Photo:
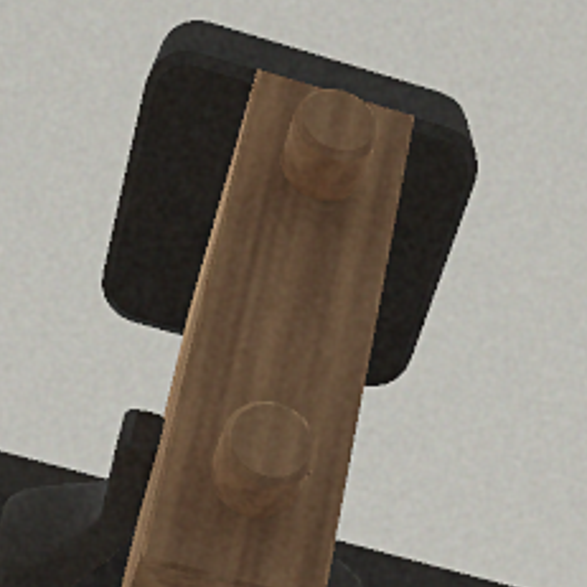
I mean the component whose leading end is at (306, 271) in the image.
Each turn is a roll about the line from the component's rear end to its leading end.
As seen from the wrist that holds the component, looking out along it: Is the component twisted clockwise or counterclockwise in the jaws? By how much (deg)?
0.0°
